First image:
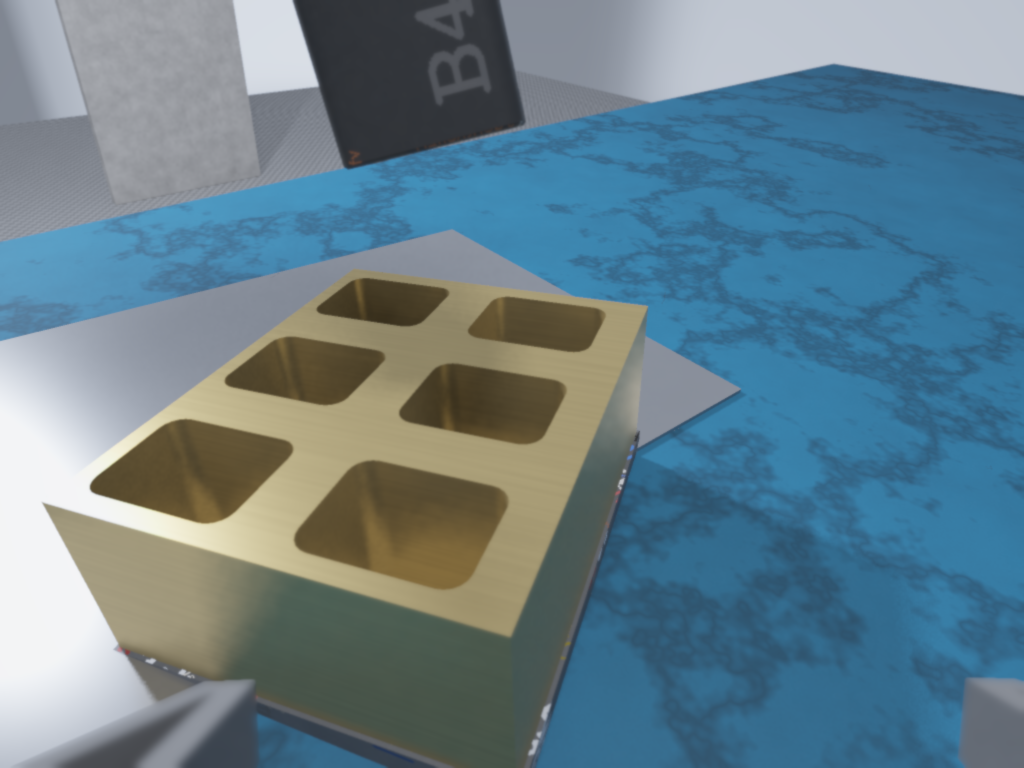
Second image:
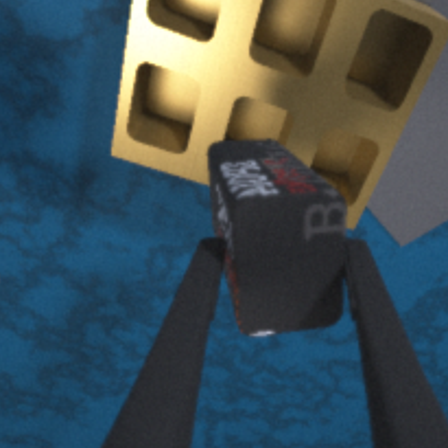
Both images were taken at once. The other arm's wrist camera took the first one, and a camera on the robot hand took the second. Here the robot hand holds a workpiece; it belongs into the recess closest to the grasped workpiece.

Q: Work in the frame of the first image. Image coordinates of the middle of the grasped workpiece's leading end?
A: [440, 146]
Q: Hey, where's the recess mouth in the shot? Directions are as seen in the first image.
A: [484, 400]
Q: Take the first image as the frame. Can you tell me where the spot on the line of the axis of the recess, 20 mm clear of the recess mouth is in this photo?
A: [481, 340]
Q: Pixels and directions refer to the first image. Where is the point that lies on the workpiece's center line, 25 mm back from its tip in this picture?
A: [410, 30]
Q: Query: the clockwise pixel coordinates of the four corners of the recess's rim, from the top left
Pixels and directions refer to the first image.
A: [440, 360], [572, 382], [538, 448], [391, 419]
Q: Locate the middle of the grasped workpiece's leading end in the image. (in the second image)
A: [246, 188]
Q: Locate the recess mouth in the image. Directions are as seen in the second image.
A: [254, 141]
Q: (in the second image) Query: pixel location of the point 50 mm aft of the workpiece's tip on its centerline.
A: [267, 225]
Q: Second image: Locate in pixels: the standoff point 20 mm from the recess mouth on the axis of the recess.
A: [253, 155]
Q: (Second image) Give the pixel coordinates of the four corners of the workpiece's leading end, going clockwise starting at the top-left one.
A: [207, 143], [279, 139], [281, 230], [215, 235]
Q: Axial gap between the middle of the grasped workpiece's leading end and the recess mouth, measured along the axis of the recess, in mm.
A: 72.0 mm
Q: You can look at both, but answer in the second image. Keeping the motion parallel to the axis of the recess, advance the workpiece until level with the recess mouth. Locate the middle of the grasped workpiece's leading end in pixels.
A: [254, 128]
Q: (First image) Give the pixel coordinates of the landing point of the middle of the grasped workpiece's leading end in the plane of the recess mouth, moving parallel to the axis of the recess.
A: [460, 400]
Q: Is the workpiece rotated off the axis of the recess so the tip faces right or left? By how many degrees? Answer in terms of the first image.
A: right, 11 degrees
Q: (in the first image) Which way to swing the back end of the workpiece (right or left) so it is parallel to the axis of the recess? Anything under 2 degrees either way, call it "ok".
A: right
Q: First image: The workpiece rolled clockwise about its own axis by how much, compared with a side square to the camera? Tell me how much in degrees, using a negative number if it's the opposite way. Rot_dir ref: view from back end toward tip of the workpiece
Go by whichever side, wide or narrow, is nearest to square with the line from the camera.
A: 8
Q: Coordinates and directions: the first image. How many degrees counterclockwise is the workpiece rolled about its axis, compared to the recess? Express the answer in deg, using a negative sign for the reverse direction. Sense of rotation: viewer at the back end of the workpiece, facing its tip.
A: 19
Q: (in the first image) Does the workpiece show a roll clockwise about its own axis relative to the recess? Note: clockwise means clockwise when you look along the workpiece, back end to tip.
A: no
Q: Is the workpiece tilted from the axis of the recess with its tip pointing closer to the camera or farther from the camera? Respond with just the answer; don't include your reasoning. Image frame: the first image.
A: closer
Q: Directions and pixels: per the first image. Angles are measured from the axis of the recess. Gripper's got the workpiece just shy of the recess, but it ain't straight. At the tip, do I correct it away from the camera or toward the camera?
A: Away
